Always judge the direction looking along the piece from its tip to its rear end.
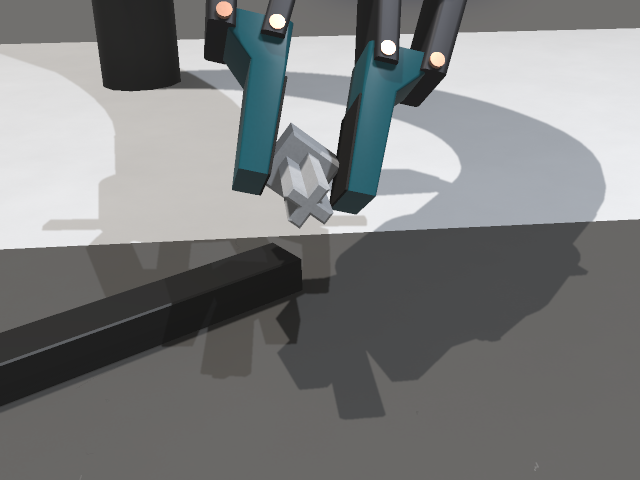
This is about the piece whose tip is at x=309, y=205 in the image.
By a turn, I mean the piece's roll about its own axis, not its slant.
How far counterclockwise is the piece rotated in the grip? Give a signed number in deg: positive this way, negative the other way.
-23.9
